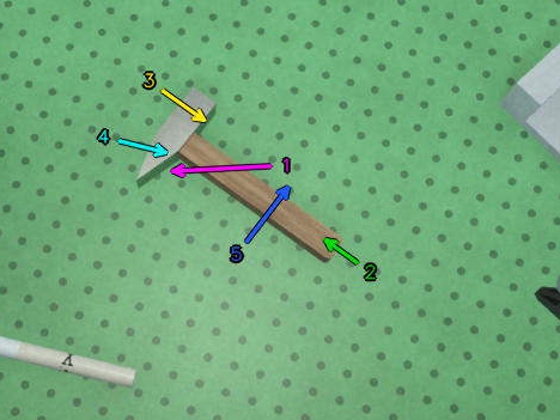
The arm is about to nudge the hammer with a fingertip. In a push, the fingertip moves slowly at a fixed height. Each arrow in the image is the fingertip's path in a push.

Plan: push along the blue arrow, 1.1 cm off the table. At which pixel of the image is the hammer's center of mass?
(186, 140)

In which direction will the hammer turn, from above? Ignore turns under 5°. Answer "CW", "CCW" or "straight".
CCW
